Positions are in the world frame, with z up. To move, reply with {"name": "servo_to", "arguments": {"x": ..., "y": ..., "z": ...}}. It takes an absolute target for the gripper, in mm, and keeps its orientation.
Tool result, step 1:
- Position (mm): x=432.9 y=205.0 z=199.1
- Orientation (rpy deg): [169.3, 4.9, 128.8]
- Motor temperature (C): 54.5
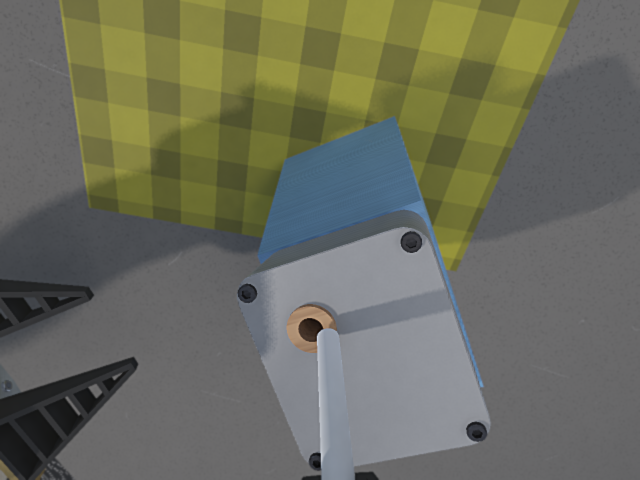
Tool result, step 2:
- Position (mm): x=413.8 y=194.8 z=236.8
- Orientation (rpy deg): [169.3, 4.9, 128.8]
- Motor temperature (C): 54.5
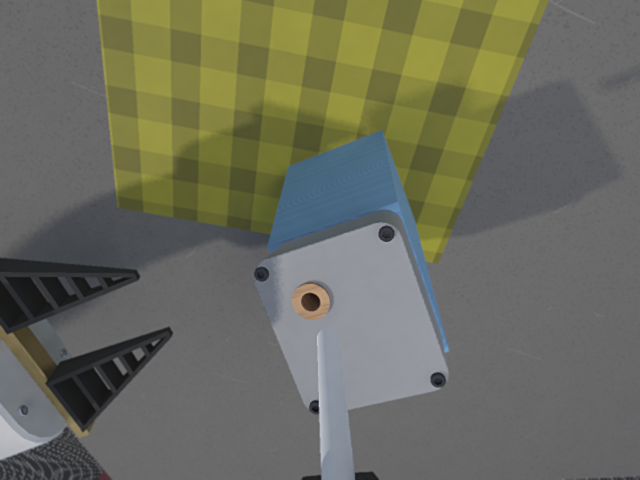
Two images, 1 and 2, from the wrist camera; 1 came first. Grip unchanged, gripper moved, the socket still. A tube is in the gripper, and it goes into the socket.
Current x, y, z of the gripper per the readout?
x=413.8 y=194.8 z=236.8
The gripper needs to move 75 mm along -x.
{"name": "servo_to", "arguments": {"x": 338.8, "y": 194.8, "z": 236.8}}
